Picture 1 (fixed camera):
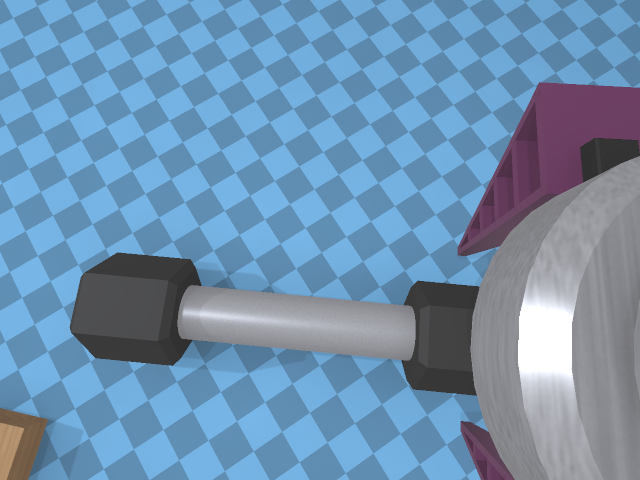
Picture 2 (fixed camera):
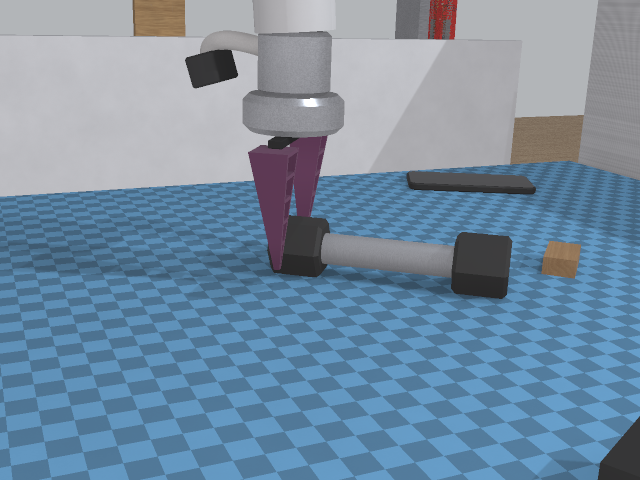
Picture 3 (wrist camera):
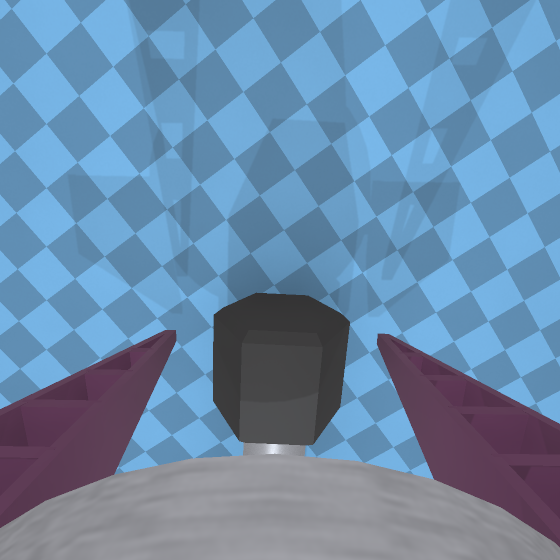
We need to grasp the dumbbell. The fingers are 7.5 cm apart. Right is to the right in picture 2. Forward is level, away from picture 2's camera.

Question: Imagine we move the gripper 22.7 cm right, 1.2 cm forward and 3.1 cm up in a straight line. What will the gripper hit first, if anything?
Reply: The dumbbell
